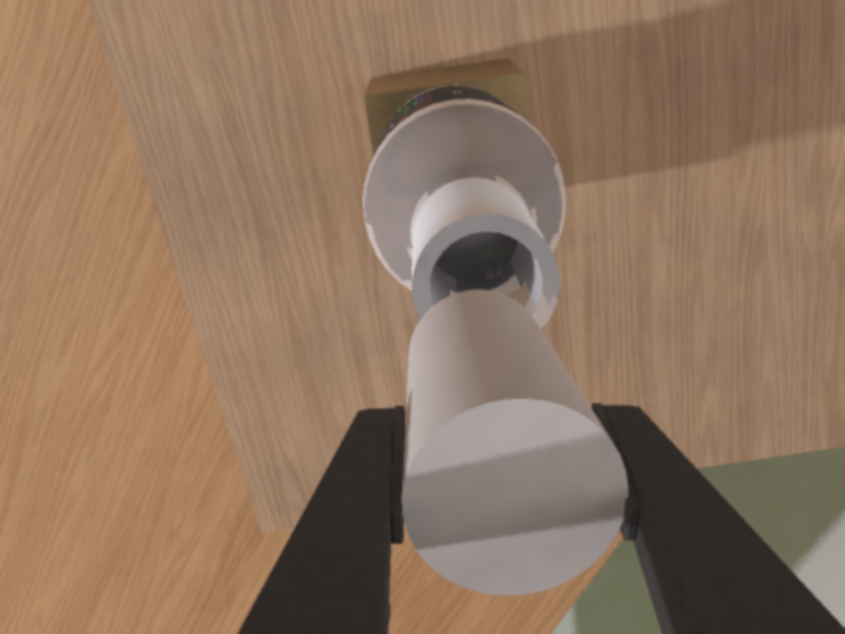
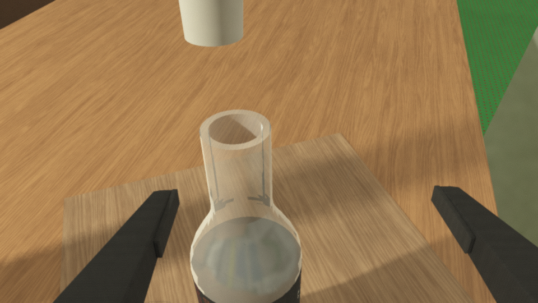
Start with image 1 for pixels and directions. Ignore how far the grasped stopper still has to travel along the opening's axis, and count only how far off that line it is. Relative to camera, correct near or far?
Far
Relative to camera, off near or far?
Near
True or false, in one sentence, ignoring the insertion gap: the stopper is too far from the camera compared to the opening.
False, it is not too far from the camera.
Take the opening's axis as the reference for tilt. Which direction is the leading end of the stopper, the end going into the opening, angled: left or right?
left
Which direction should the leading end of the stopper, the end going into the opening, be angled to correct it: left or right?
right
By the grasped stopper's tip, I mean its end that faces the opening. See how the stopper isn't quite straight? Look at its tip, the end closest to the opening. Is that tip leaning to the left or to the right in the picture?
Left
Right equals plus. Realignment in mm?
3.9 mm
